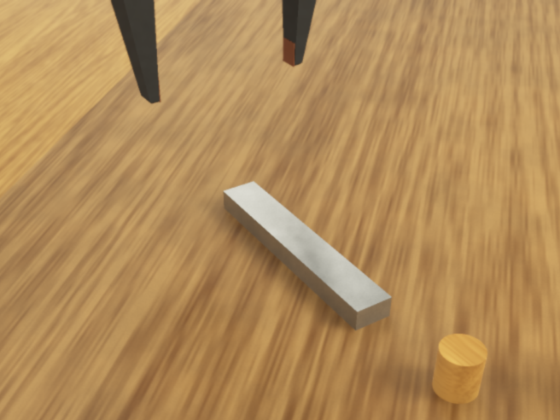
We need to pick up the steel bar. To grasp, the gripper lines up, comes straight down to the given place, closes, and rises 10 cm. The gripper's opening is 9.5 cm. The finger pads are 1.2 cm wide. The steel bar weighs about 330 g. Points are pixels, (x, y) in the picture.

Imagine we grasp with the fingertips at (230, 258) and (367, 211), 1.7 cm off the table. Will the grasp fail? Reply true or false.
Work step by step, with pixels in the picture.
Way in: clear.
Between the pads: nothing. They close 0.4 cm short of it.
Answer: true
